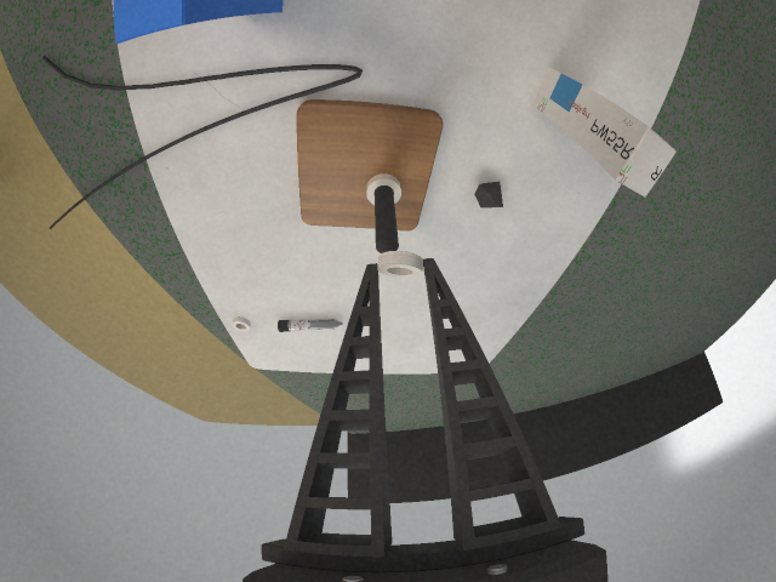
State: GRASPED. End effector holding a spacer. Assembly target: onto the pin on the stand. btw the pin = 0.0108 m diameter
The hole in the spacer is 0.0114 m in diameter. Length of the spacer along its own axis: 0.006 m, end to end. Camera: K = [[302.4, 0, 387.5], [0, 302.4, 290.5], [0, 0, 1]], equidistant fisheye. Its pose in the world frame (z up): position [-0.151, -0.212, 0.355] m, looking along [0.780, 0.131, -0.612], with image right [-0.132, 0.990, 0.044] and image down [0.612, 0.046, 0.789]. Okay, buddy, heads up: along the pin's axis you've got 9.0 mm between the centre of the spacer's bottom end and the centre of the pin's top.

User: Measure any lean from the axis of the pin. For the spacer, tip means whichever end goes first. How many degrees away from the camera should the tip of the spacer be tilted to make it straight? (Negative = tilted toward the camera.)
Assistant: 25°

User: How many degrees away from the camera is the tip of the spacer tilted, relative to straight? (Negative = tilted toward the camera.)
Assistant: -25°

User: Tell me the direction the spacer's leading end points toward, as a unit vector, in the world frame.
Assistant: [-0.43, 0.07, -0.90]

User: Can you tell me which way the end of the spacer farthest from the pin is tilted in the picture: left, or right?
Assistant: Left

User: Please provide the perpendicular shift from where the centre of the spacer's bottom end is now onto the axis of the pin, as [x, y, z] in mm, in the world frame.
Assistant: [1.6, -5.5, 0.0]

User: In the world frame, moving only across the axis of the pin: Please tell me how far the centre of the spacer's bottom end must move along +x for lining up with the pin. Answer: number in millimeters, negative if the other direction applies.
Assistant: 1.6

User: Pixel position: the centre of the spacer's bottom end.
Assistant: (400, 258)

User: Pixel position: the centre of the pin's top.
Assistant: (387, 246)

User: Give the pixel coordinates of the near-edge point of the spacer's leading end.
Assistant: (399, 250)

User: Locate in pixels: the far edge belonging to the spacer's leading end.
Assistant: (402, 265)

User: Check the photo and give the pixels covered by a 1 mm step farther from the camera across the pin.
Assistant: 1.6

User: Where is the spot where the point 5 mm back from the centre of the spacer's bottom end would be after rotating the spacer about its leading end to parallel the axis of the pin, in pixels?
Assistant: (401, 267)

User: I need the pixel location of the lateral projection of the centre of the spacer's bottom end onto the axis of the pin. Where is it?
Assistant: (388, 260)

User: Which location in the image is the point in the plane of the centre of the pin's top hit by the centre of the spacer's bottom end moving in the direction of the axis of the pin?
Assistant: (399, 244)
